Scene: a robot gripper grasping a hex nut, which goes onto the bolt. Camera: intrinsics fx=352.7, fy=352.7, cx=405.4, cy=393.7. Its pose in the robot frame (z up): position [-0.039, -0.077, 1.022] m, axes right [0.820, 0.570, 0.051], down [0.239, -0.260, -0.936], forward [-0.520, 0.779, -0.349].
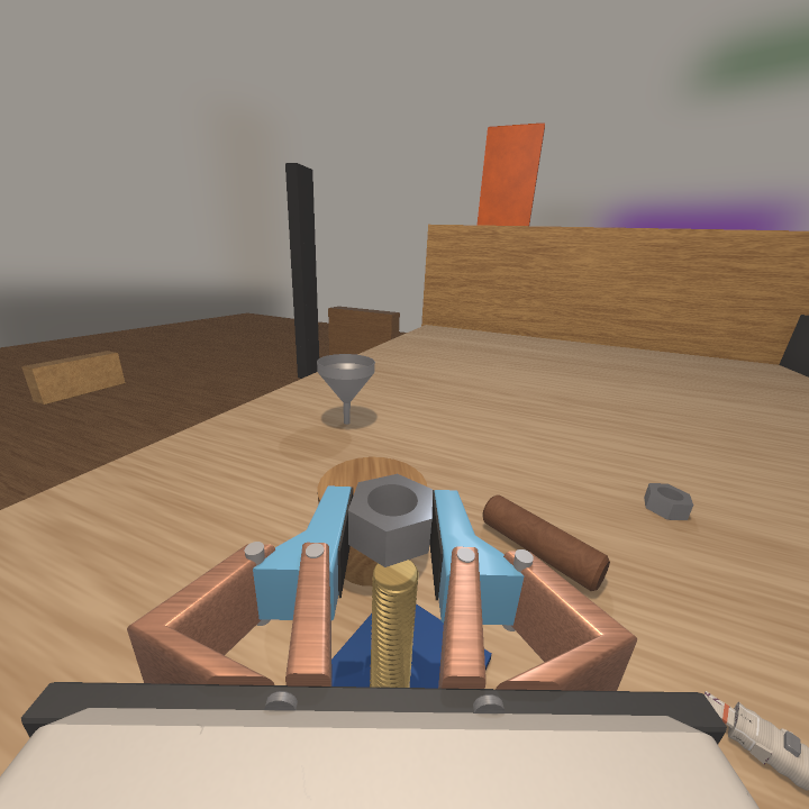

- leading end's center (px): (391, 532)
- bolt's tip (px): (395, 572)
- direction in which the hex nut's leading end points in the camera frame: [-0.05, 0.94, 0.35]
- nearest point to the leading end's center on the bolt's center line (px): (397, 540)
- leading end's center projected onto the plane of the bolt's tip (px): (389, 563)

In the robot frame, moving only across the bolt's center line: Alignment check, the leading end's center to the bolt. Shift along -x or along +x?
+x

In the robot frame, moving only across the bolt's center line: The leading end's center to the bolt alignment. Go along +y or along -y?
-y

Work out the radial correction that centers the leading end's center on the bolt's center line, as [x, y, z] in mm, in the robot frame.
[3.8, -1.6, 0.0]

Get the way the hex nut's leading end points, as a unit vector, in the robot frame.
[0.00, 0.00, -1.00]

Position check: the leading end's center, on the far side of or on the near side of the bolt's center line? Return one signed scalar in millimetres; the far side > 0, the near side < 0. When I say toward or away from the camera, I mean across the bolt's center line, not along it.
3.5

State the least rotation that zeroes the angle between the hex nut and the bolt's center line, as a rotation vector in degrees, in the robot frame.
[0, 0, 0]
